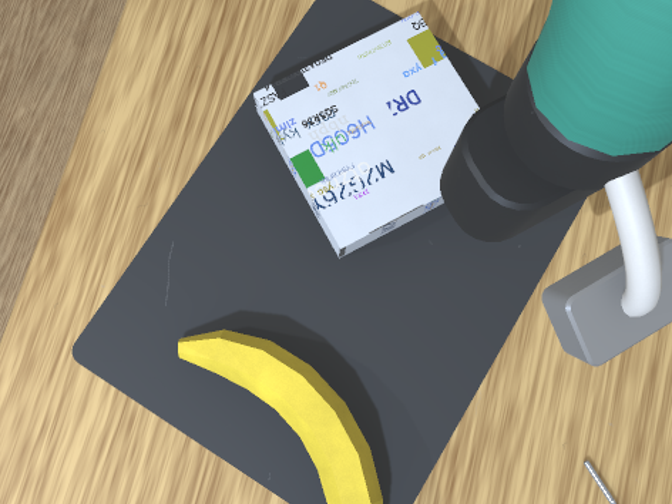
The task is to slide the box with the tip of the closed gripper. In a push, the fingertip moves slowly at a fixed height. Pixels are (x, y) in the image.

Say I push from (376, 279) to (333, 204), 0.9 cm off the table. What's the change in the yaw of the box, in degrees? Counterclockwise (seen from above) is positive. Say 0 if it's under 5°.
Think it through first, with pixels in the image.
In the image, it goes mostly up.
The center of mass is at (379, 133).
The push's line passes left of the center of mass.
Pushing up, left of the center of mass, turns it clockwise.
Answer: -18
